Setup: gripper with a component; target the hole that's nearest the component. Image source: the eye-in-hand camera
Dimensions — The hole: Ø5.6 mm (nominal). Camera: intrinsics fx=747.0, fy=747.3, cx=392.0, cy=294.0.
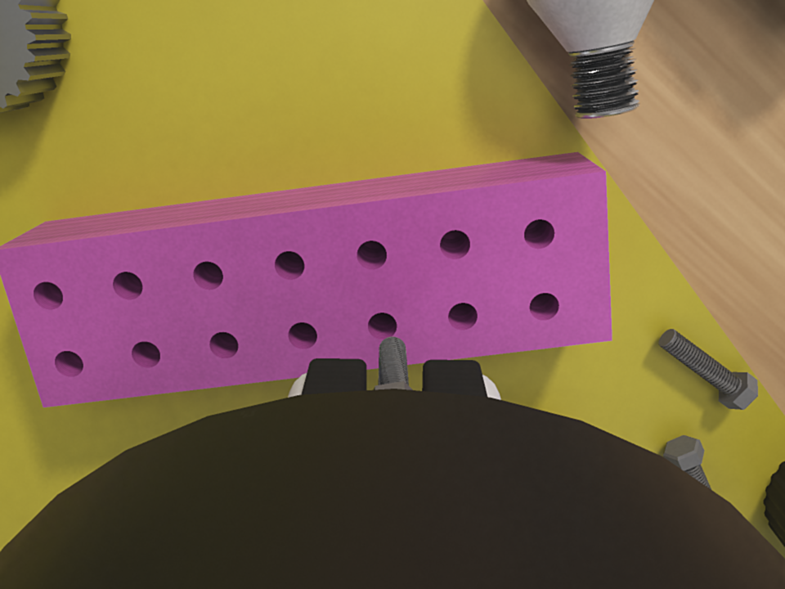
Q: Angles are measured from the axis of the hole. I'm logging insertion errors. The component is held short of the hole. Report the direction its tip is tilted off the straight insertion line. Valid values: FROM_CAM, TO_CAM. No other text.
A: TO_CAM
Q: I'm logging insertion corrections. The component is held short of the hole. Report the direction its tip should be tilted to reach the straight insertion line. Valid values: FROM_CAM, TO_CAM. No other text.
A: FROM_CAM
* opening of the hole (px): (382, 326)
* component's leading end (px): (392, 348)
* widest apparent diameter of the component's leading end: 27 px
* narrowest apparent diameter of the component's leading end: 24 px
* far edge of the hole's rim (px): (381, 339)
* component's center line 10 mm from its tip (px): (393, 374)
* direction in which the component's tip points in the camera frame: [-0.01, -0.37, 0.93]
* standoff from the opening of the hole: 10.1 mm
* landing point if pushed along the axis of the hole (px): (392, 327)
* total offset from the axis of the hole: 2.0 mm
